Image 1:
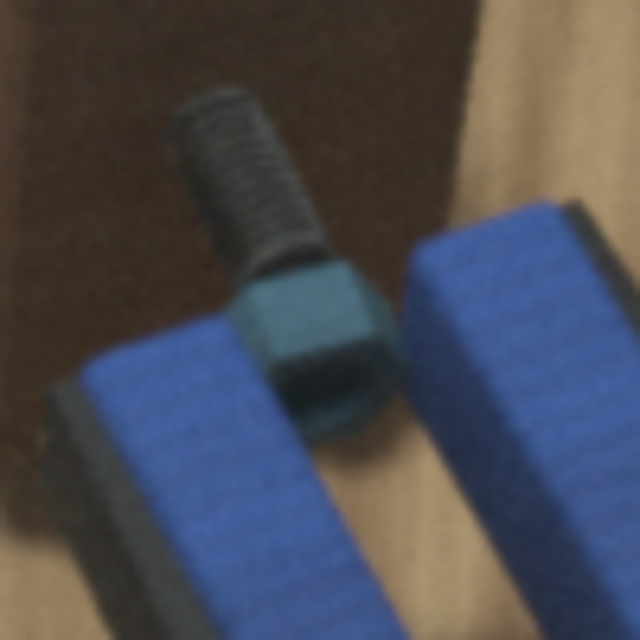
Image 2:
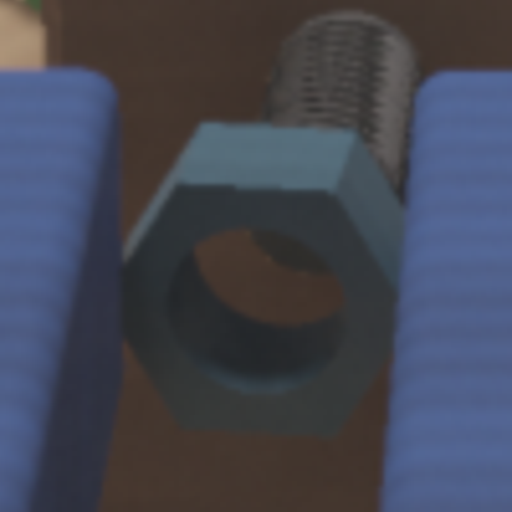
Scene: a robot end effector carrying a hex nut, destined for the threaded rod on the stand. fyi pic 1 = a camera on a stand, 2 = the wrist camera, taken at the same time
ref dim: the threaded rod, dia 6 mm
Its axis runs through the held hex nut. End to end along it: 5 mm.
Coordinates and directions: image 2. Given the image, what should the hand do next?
Tilt the hex nut's back end 3.2° right, pivoting on its leading end. Move the hex nut 1.0 mm right. Then slide it straight on.
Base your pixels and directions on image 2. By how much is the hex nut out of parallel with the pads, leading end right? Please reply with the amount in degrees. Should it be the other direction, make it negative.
6.4
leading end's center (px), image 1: [287, 322]
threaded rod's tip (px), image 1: [287, 276]
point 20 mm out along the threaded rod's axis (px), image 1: [434, 571]
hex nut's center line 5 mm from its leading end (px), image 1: [319, 396]
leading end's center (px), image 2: [281, 244]
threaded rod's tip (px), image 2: [318, 206]
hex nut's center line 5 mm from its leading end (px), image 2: [257, 309]
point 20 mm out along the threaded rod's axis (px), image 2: [252, 482]
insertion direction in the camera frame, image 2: [0.02, -0.31, 0.95]
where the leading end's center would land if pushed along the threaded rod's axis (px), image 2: [290, 212]
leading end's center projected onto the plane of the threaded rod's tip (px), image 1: [269, 284]
